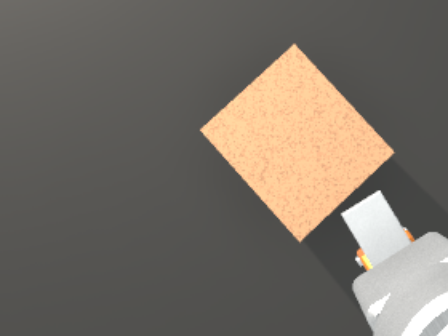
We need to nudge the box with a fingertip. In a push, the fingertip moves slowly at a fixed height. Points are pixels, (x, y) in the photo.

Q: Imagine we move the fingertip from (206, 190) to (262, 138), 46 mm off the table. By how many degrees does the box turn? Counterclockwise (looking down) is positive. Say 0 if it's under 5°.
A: -11
